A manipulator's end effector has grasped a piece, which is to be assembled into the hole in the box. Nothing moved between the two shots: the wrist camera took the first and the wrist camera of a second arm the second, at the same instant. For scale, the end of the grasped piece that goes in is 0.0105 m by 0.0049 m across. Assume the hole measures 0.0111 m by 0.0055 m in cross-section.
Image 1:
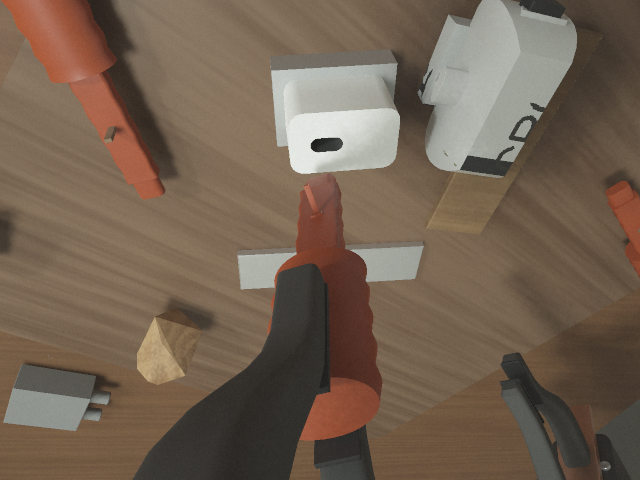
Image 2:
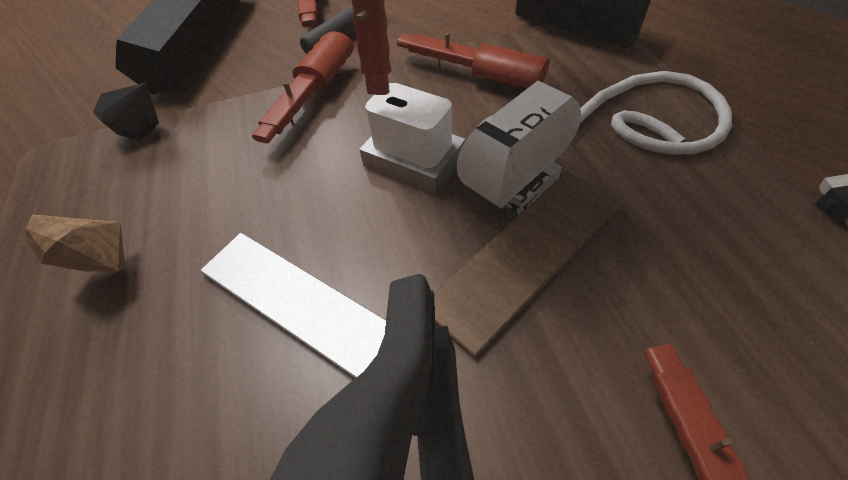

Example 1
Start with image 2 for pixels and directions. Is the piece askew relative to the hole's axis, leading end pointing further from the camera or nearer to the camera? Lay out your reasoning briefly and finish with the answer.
Leading end at [378, 92]
30 mm back along its center line: [370, 19]
If it were straight, that would be at [367, 27]
The difference has a component of 9.6 px further from the camera
At about 1.31 px/mm, that's 9.6 / 1.31 = 7.3 mm
Its rear end leans asin(7.3 / 30) = 14° that way, so its leading end points nearer to the camera
=> Nearer
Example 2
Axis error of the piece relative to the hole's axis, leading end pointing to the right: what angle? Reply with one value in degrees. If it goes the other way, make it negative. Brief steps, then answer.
Leading end at [378, 92]
30 mm back along its center line: [370, 19]
If it were straight, that would be at [367, 27]
The difference has a component of 3.6 px to the right
At about 2.53 px/mm, that's 3.6 / 2.53 = 1.4 mm
Its rear end leans asin(1.4 / 30) = 3° that way, so its leading end points to the left
=> -3
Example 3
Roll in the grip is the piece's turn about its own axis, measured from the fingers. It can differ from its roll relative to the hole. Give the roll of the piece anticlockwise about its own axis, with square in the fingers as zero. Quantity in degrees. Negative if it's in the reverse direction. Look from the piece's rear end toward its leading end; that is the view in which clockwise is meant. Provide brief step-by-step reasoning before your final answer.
Across its leading end, its midline runs from [368, 92] to [388, 93]
Square in the fingers, that would run from [368, 92] to [388, 93]
So it's rolled about 0°
=> 0
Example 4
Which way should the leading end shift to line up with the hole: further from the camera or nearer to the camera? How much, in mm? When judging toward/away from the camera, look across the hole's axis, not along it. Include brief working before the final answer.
Image 2: leading end at [378, 92], hole at [396, 101]
Image 1: leading end at [320, 182], hole at [326, 144]
Let g be the gap along the axis, d the offset away from image 2's camera, and s the offset to the right in image 2
s ≈ -7.6 mm
In image 2 it looks 4.8 mm out along the axis: 0.8 g + 0.6 d + 0.01 s = 4.8
In image 1 it looks 11.5 mm out along the axis: 0.56 g - 0.74 d - 0.38 s = 11.5
Solving: g = 9.5 mm, d = -4.5 mm
=> Further, 4.5 mm
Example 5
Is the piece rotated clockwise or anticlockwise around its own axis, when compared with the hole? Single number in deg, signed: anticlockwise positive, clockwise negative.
+17
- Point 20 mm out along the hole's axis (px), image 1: [334, 180]
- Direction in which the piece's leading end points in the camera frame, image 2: [0.05, 0.77, 0.64]
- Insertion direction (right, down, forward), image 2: [0.06, 0.58, 0.81]
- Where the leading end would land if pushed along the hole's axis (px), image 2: [381, 110]
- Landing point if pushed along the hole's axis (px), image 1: [317, 165]
